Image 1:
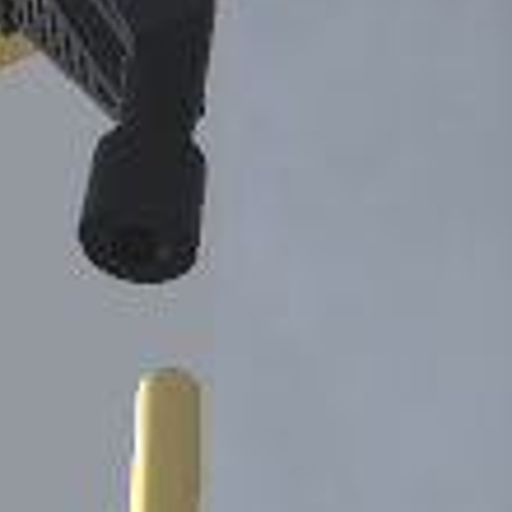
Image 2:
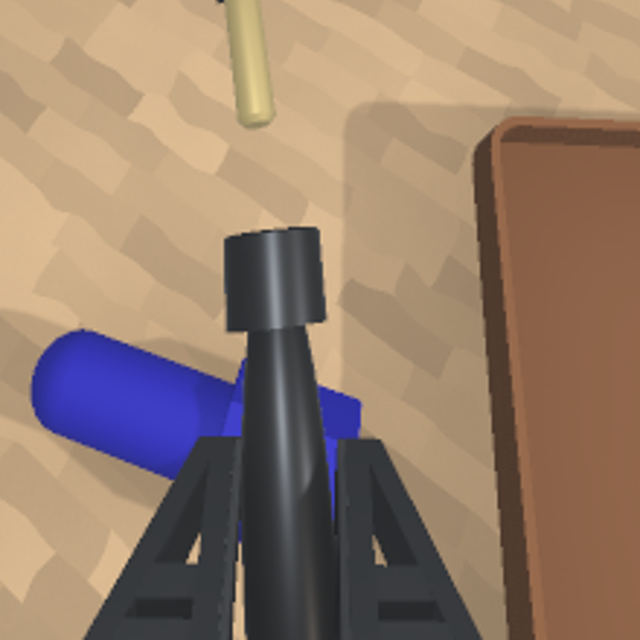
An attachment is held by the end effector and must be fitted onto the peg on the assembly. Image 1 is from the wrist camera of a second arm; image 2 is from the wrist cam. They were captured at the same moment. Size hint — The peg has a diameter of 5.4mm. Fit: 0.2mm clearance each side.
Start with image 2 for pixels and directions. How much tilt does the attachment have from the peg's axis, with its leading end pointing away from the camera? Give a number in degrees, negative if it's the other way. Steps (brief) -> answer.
If it were straight, the attachment would be seen about 82° from end-on
It's seen about 86° from end-on
Its back end leans 86 - 82 = 4° farther from the camera, so its leading end points closer to the camera
So: -4
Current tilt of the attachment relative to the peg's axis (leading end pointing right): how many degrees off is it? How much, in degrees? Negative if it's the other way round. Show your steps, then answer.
Leading end at [271, 232]
30 mm back along its center line: [290, 566]
If it were straight, that would be at [314, 566]
The difference has a component of 24.4 px left
At about 9.93 px/mm, that's 24.4 / 9.93 = 2.5 mm
Its back end leans asin(2.5 / 30) = 5° that way, so its leading end points right
So: 5
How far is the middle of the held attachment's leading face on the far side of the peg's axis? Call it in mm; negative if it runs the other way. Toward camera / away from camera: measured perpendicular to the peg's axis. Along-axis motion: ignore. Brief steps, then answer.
Image 2: leading end at [271, 232], peg at [257, 125]
Image 1: leading end at [137, 246], peg at [170, 381]
Let g be the gap along the axis, d the offset away from image 2's camera, and s the offset to the right in image 2
s ≈ 0.0 mm
In image 2 it looks 12.5 mm out along the axis: 0.97 g + 0.25 d = 12.5
In image 1 it looks -3.8 mm across the axis (right is positive): 1.0 d + 0.04 s = -3.8
Solving: g = 13.9 mm, d = -3.8 mm
So: -3.8
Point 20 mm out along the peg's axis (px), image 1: [178, 196]
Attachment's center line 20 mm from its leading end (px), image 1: [162, 86]
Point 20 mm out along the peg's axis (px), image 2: [279, 293]
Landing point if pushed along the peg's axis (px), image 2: [256, 117]
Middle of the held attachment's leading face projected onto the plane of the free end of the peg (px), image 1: [126, 379]
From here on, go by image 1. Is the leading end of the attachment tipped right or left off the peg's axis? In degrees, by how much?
Left, 4°
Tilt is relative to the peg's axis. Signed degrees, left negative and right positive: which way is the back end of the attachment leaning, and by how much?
+4°
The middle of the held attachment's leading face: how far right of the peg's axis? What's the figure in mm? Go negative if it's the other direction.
-3.8
